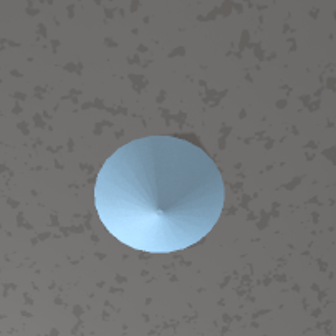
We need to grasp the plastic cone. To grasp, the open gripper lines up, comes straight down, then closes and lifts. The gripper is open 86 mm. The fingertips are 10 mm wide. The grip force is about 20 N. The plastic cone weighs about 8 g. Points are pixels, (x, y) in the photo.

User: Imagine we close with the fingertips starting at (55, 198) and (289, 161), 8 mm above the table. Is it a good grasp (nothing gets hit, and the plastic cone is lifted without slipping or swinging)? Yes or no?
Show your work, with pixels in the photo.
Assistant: Way in: clear.
The fingers overlap it by 4 mm from their tips.
They meet a corner or a slope.
That's too steep for friction to hold.
Answer: No
